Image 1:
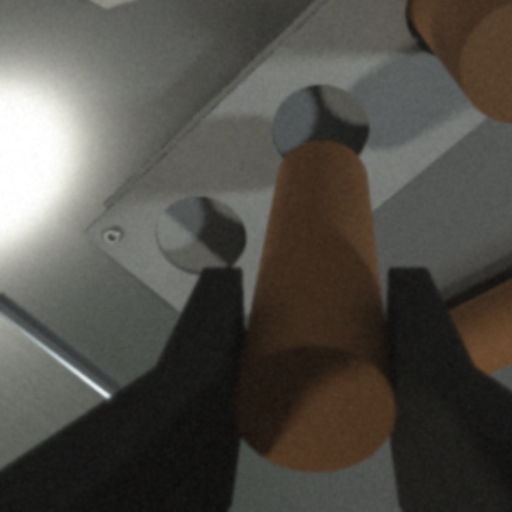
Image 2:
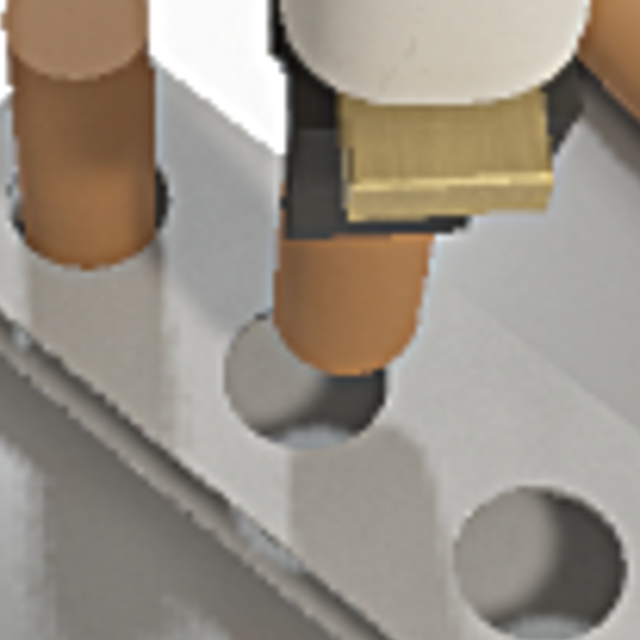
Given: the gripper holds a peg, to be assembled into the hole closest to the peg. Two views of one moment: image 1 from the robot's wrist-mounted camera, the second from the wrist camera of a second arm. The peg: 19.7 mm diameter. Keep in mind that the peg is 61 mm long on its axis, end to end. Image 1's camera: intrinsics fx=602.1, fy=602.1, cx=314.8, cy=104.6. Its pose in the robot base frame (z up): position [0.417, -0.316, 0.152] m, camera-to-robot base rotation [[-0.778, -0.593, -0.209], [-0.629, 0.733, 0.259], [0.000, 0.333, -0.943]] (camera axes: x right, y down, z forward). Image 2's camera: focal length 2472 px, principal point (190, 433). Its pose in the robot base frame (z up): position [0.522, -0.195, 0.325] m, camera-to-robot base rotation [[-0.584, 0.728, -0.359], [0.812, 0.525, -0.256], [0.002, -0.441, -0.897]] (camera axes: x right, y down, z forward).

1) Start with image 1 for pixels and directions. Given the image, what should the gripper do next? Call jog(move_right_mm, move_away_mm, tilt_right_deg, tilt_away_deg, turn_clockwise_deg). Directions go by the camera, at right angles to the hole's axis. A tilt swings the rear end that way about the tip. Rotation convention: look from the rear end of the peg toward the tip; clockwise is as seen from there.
jog(-0.1, -4.5, 2, 0, 0)
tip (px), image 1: (322, 182)
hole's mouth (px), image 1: (320, 131)
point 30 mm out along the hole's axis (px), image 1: (322, 188)
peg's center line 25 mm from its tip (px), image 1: (319, 246)
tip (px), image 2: (345, 309)
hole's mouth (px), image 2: (306, 375)
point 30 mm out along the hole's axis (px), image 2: (316, 269)
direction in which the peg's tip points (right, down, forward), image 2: [0.00, 0.42, 0.91]
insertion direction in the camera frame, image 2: [0.00, 0.44, 0.90]
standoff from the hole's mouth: 18 mm
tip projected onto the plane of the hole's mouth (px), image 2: (338, 372)
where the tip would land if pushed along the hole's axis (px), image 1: (321, 148)
